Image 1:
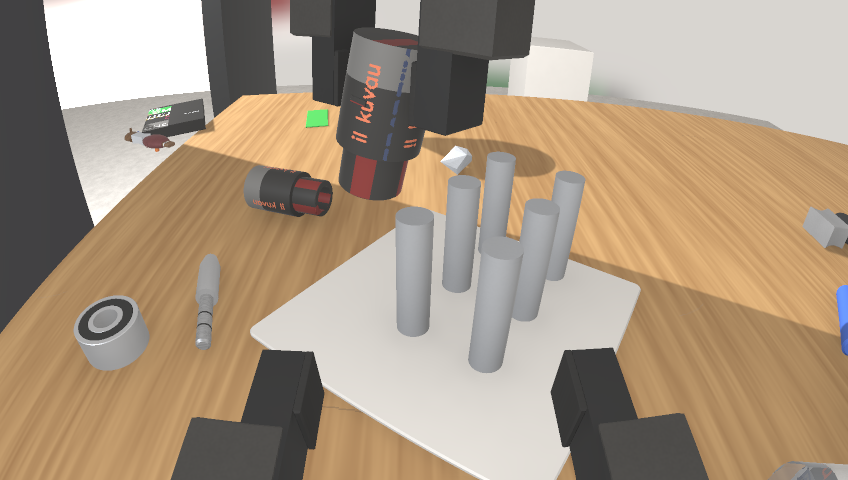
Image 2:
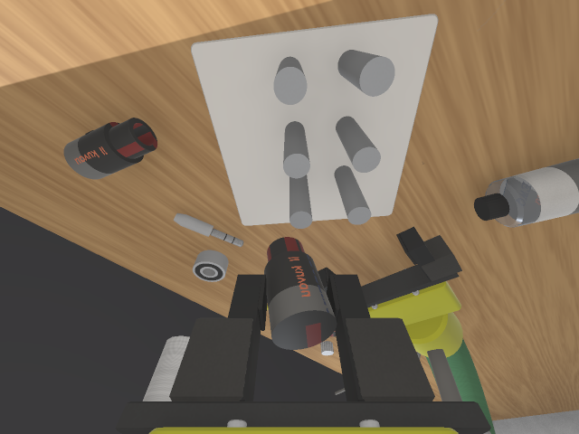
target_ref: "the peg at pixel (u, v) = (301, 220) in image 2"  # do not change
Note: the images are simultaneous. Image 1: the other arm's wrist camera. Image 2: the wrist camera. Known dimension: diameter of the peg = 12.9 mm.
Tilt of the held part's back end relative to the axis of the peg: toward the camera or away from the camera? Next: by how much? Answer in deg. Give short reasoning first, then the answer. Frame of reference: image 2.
Leading end at [285, 251]
30 mm back along its center line: [296, 295]
If it were straight, that would be at [284, 300]
The difference has a component of 3.5 px toward the camera
At about 1.24 px/mm, that's 3.5 / 1.24 = 2.8 mm
Its back end leans asin(2.8 / 30) = 5° that way, so its leading end points away from the camera
So: toward, 5°
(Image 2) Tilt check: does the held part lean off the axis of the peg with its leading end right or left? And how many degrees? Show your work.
Leading end at [285, 251]
30 mm back along its center line: [296, 295]
If it were straight, that would be at [284, 300]
The difference has a component of 12.1 px right
At about 2.23 px/mm, that's 12.1 / 2.23 = 5.4 mm
Its back end leans asin(5.4 / 30) = 10° that way, so its leading end points left
So: left, 10°
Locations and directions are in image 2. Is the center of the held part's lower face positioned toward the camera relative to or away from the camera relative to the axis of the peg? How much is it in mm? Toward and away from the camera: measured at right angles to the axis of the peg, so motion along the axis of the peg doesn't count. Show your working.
Image 2: leading end at [285, 251], peg at [301, 220]
Image 1: leading end at [370, 184], peg at [414, 215]
Let g be the gap along the axis, d the offset away from image 2's camera, and s the offset to the right in image 2
s ≈ -9.3 mm
In image 2 it looks 16.5 mm out along the axis: 0.64 g + 0.77 d + 0.04 s = 16.5
In image 1 it looks 9.8 mm out along the axis: 0.87 g - 0.38 d - 0.31 s = 9.8
Solving: g = 12.9 mm, d = 11.2 mm
So: away, 11.2 mm
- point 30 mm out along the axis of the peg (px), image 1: [416, 129]
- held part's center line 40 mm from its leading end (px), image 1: [395, 61]
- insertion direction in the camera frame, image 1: [-0.03, 0.84, 0.54]
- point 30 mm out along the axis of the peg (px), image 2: [303, 261]
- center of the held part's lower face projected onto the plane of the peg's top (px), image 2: [285, 235]
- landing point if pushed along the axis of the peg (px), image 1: [371, 219]
